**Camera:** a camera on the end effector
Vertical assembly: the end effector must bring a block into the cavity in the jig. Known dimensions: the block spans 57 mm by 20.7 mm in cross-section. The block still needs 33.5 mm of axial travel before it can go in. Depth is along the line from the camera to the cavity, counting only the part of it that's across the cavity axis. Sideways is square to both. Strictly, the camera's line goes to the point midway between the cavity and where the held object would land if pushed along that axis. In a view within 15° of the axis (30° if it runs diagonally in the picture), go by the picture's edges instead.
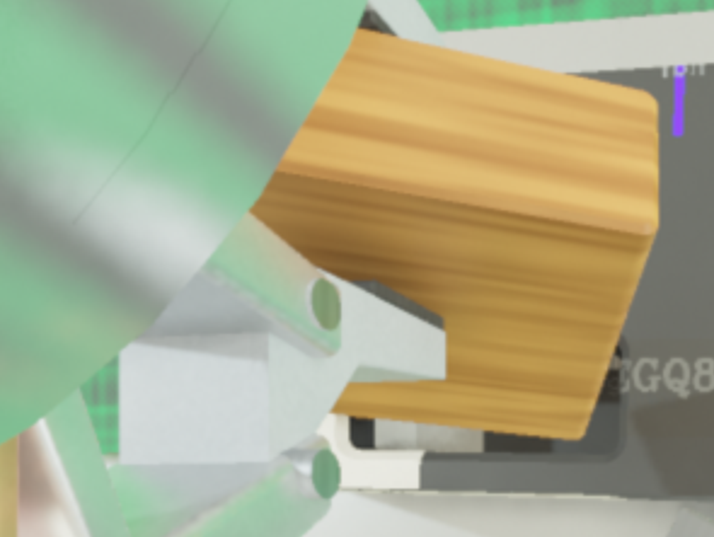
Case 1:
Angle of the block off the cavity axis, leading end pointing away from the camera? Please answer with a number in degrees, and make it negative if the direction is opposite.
18
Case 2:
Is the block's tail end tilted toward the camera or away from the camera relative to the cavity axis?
Toward
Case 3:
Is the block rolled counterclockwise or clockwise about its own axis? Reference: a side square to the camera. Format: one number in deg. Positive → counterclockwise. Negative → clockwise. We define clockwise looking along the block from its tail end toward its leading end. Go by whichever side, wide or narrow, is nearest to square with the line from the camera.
-8
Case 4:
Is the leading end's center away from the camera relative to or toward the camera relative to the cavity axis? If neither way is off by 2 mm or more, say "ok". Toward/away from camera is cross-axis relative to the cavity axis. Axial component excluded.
Toward
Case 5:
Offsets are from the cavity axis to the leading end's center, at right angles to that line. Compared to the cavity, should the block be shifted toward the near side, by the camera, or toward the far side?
Toward the far side, 3.7 mm.
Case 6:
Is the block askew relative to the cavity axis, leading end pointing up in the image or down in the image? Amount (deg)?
Down, 28°
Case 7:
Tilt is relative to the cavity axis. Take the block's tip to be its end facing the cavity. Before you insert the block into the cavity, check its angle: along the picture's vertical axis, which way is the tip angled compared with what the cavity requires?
Down
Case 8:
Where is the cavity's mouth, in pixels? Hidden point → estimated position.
(476,395)
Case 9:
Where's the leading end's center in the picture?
(410,367)
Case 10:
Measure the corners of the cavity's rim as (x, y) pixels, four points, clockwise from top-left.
(345,340), (619,337), (616,453), (342,449)
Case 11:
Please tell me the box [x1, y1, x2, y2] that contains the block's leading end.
[210, 291, 582, 438]
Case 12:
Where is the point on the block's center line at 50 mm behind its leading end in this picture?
(395,127)
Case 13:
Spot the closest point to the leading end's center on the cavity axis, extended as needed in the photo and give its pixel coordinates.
(390,362)
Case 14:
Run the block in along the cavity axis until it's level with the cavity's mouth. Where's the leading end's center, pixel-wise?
(493,399)
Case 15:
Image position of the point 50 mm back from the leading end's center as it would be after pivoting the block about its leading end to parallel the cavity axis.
(165,271)
